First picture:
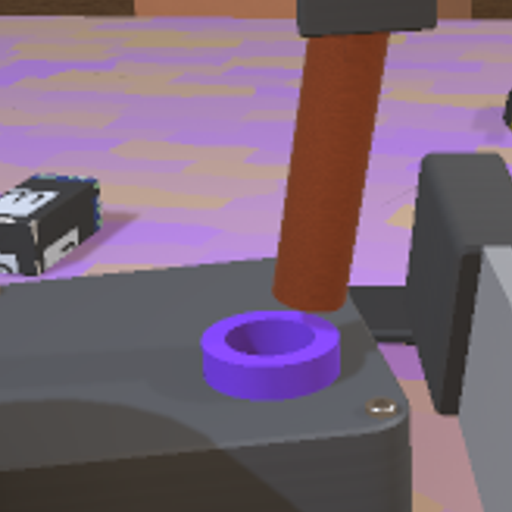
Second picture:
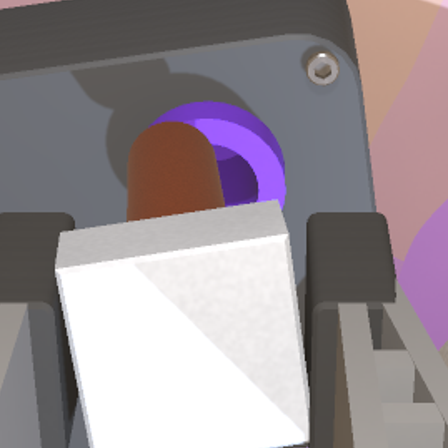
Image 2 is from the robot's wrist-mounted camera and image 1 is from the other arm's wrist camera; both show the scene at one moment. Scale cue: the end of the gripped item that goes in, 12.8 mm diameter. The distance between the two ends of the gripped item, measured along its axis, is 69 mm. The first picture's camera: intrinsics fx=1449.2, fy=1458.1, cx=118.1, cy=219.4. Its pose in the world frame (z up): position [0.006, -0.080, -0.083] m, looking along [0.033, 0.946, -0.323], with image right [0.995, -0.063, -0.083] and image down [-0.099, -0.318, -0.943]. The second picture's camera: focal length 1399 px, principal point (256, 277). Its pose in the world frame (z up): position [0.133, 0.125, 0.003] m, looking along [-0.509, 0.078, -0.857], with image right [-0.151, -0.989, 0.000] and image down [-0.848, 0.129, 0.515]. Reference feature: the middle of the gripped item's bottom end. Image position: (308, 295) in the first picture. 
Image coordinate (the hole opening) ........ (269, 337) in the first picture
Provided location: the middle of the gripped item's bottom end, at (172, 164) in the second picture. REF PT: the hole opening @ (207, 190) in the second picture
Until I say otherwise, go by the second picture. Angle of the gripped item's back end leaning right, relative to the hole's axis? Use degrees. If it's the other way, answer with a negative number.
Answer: +4
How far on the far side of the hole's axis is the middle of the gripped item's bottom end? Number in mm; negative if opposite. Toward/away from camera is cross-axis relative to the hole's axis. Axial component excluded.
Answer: -6.5
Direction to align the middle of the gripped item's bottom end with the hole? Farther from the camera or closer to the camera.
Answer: Farther
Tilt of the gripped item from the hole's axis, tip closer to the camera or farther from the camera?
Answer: Farther
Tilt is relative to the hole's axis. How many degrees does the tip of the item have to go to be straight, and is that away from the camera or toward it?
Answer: 10°, toward the camera
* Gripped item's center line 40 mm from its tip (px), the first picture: (342, 74)
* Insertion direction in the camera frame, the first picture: [0.08, 0.94, 0.32]
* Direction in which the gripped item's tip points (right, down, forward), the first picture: [-0.08, 0.91, 0.41]
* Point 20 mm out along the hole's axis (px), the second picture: (203, 257)
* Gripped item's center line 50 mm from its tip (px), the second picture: (183, 290)
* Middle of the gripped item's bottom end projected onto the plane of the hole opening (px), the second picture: (173, 148)
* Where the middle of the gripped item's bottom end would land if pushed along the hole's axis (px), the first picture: (309, 324)
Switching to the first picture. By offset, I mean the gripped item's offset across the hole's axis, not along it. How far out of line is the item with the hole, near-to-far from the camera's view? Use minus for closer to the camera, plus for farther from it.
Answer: +4.9 mm
